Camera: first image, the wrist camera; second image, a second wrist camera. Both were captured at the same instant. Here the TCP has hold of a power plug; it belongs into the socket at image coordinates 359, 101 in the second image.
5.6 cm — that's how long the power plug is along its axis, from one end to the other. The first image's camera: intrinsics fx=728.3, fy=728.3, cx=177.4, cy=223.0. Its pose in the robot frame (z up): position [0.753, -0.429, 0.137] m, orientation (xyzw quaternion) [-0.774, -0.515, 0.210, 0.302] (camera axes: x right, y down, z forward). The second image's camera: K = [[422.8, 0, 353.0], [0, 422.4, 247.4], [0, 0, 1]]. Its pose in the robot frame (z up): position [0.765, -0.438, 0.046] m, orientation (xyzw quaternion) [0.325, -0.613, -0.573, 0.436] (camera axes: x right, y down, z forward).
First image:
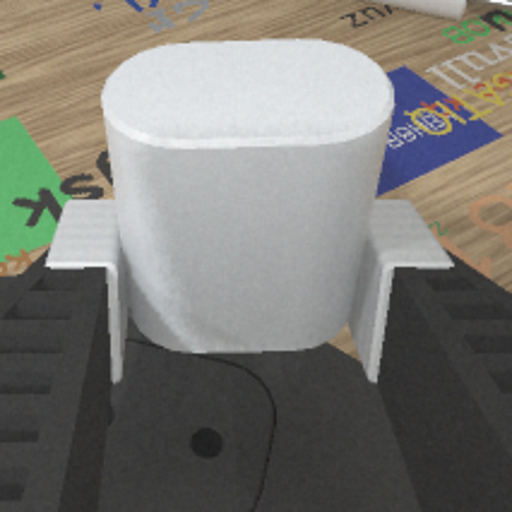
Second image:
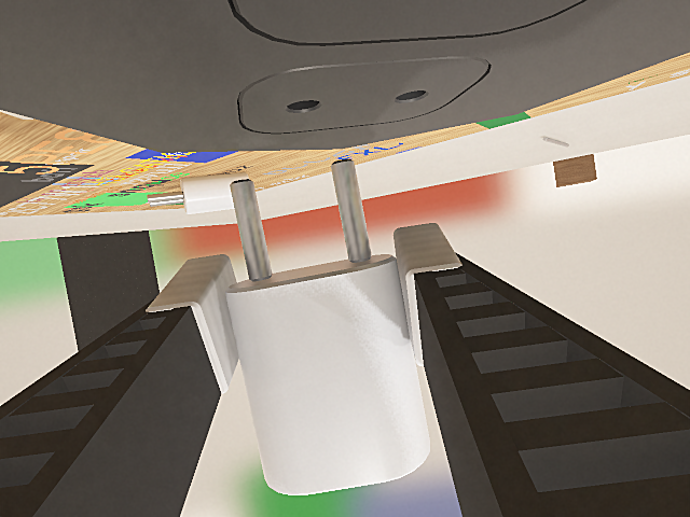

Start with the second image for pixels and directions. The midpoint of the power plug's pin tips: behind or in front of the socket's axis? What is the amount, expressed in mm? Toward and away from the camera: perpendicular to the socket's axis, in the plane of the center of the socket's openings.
6 mm behind

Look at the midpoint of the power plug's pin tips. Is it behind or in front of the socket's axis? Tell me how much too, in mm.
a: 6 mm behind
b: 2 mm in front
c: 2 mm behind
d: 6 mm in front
a

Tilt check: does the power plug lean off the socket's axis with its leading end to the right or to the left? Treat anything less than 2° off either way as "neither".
neither

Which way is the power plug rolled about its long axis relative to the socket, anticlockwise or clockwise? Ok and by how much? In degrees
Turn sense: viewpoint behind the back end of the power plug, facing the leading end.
15.6° anticlockwise

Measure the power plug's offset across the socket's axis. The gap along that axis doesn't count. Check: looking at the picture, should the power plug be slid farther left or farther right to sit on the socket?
Farther right

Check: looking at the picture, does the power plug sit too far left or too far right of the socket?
Too far left
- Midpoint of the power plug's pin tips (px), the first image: [236, 370]
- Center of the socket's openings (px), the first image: [151, 427]
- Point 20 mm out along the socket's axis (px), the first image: [146, 362]
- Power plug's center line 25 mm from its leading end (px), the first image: [240, 270]
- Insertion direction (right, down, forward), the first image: [0.01, 0.68, 0.73]
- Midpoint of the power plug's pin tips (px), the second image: [291, 171]
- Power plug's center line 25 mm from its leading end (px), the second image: [317, 302]
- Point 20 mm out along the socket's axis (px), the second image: [377, 218]
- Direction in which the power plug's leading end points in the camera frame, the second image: [-0.19, -0.98, -0.06]
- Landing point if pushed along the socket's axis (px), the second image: [283, 124]
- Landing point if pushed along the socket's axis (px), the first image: [234, 397]

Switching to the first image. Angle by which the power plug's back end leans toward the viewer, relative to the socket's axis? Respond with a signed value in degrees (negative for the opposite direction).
-1.5

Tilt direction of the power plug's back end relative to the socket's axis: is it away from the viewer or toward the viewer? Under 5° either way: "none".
none

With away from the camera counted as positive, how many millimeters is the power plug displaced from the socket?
6 mm

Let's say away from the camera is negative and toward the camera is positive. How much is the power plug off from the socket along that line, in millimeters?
-6 mm
